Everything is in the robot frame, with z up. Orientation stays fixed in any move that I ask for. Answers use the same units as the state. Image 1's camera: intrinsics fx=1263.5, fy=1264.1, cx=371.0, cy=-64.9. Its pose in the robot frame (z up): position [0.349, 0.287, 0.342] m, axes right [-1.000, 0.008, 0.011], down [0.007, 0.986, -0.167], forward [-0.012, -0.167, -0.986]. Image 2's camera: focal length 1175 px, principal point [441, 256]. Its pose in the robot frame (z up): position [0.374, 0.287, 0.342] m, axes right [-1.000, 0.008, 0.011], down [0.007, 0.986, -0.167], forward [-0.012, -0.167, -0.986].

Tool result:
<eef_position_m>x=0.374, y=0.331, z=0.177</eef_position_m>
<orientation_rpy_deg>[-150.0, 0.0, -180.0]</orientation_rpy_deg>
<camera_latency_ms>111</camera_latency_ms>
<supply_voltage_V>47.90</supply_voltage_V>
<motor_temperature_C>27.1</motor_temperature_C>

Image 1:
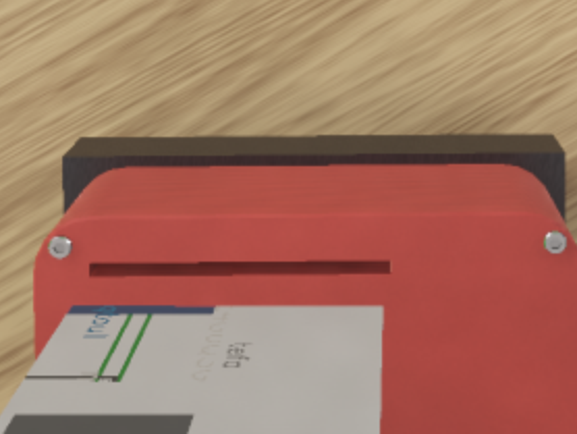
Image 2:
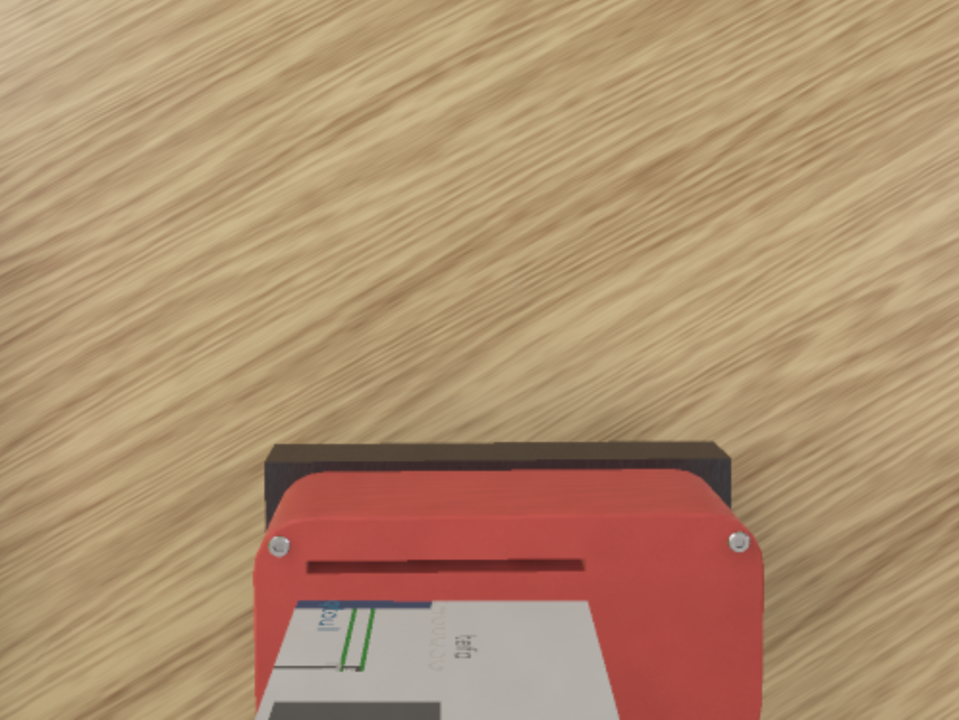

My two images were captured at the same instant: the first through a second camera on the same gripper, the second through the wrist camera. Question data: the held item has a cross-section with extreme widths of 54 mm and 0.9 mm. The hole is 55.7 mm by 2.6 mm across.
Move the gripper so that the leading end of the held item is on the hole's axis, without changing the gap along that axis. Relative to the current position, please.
x=-0.001, y=-0.002, z=0.000
